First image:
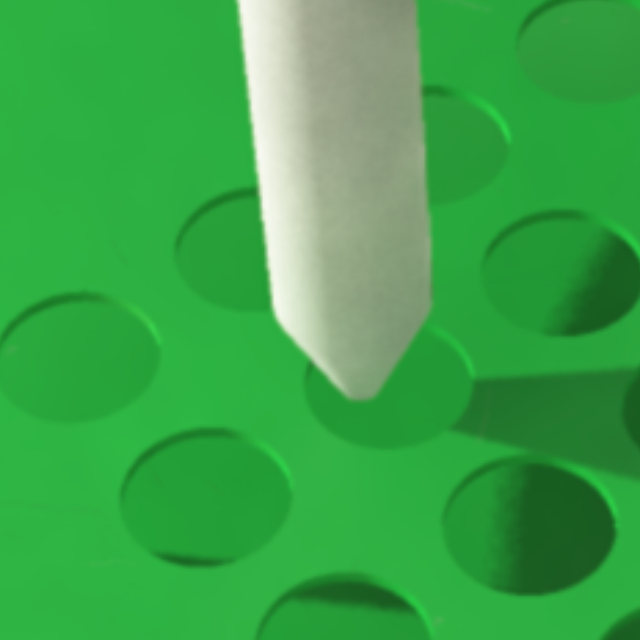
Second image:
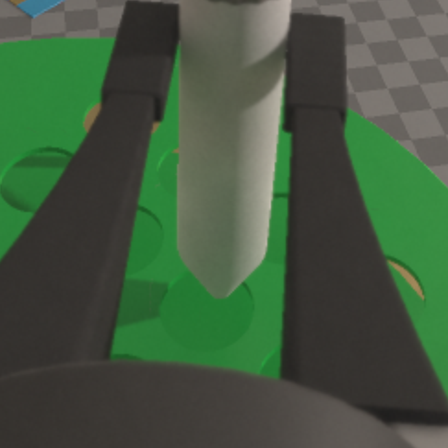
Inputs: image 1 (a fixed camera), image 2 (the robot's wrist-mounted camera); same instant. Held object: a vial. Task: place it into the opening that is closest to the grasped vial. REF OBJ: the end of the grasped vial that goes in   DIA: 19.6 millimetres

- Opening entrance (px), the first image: (388, 381)
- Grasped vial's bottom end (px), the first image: (360, 385)
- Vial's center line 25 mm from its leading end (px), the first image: (349, 255)
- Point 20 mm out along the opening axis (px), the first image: (382, 281)
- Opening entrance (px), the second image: (207, 306)
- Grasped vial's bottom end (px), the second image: (220, 289)
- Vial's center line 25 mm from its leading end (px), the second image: (223, 220)
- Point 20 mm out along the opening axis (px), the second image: (208, 251)
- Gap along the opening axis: 2 mm
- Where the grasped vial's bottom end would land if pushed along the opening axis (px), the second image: (219, 295)
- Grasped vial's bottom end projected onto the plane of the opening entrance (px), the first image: (361, 396)

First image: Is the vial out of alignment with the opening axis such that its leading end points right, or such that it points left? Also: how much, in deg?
0°

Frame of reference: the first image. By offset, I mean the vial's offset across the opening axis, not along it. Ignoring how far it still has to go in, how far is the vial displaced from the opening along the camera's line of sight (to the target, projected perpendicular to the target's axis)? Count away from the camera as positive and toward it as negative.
-2 mm

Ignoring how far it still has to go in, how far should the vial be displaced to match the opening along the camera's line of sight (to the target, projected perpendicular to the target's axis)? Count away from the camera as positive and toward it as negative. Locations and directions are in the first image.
+2 mm

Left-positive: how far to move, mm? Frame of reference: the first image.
-4 mm

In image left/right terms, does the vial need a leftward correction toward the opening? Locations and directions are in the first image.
No

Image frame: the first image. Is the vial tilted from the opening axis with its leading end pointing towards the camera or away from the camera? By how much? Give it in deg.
1° towards

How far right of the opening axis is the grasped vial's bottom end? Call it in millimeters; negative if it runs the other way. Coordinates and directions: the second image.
3

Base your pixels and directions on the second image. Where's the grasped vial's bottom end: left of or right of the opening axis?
Right

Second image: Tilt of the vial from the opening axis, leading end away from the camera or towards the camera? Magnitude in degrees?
1° away
